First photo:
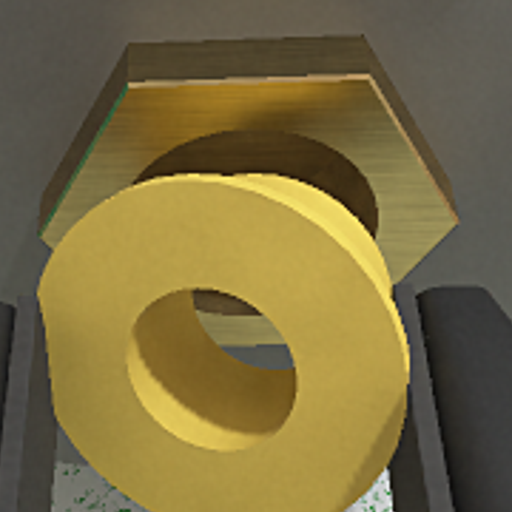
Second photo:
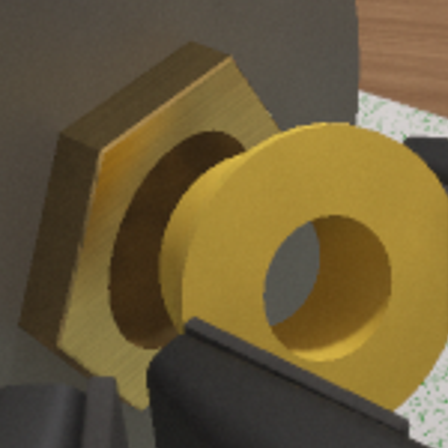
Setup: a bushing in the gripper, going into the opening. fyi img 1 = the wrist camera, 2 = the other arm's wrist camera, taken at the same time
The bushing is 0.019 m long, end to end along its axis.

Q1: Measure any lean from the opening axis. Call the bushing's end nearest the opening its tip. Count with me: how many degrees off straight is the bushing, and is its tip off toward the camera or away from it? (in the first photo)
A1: 25.7 degrees, away from the camera.

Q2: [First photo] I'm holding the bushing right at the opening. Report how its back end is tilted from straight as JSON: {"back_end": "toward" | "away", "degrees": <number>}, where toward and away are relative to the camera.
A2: {"back_end": "toward", "degrees": 25.7}

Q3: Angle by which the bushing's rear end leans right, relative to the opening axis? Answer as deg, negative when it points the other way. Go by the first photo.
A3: -18.9

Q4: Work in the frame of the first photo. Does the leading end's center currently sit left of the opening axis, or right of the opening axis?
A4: Right

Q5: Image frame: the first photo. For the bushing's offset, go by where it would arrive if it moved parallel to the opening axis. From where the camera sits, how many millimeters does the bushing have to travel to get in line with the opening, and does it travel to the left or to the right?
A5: 1.7 mm, to the left
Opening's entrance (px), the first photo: (247, 231)
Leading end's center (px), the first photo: (265, 298)
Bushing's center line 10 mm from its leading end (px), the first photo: (238, 334)
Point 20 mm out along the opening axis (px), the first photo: (254, 358)
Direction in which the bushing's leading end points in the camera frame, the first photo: [0.35, -0.45, 0.82]
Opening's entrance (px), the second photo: (185, 242)
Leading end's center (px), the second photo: (260, 262)
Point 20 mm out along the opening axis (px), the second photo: (301, 295)
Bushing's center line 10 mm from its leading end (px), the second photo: (294, 275)
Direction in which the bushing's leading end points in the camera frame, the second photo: [-0.46, -0.30, 0.84]
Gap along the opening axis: 12.0 mm
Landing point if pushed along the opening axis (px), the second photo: (192, 231)
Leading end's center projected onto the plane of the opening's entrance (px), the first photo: (260, 225)

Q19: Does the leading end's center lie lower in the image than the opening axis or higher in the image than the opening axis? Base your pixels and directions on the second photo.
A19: Higher

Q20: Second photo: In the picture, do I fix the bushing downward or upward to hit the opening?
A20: Fix it downward in the picture.

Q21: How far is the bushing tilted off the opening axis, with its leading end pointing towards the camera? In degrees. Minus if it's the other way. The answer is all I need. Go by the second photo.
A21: -31.5
